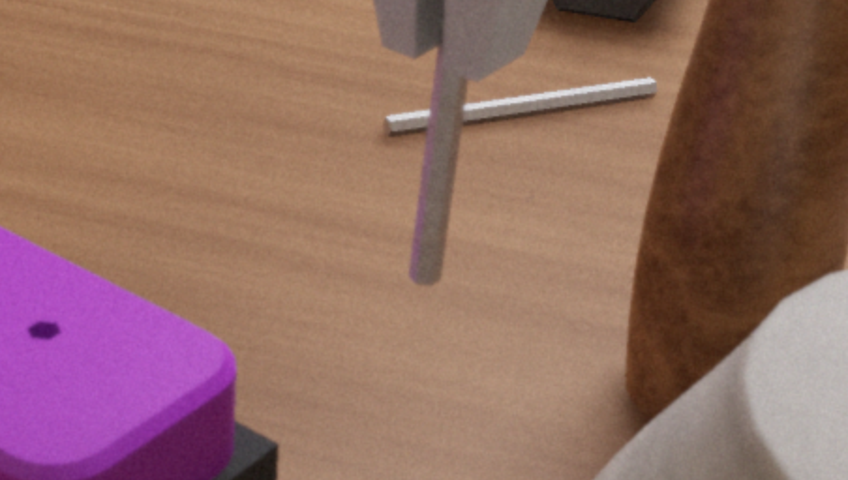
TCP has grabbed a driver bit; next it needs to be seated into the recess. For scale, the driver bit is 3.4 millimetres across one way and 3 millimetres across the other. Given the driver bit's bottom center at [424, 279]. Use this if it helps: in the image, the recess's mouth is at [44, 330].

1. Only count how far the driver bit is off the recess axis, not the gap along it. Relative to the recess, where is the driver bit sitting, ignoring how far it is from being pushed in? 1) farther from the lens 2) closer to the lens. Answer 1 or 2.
2

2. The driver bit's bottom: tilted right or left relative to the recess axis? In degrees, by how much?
2° left

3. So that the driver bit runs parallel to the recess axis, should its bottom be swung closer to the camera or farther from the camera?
Farther

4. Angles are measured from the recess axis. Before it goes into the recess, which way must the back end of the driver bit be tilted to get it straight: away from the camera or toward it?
The back end must be tilted 5° toward the camera.
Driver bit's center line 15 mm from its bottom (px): [441, 150]
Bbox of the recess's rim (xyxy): [27, 321, 61, 339]
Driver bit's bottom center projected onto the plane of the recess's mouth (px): [415, 373]
